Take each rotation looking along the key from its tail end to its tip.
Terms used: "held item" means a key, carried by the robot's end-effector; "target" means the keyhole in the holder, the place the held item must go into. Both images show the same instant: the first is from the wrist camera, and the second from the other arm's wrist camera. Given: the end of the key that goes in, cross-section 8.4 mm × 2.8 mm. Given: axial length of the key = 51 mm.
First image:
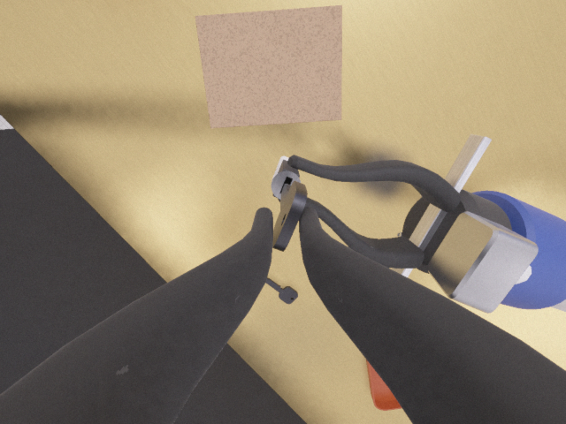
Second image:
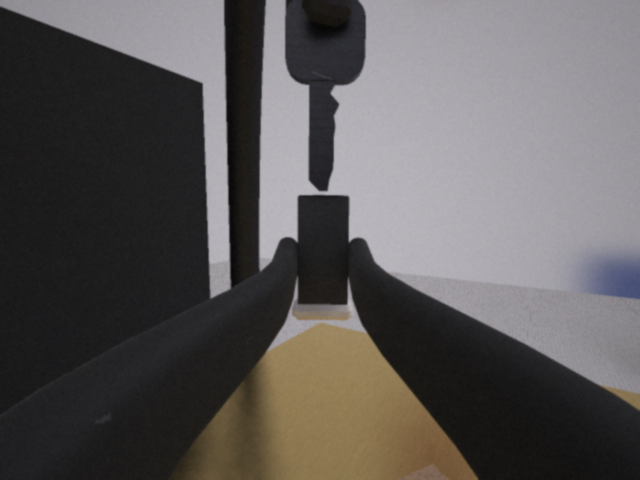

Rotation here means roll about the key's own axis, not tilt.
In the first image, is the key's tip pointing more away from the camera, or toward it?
away

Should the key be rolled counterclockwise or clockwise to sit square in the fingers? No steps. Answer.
counterclockwise
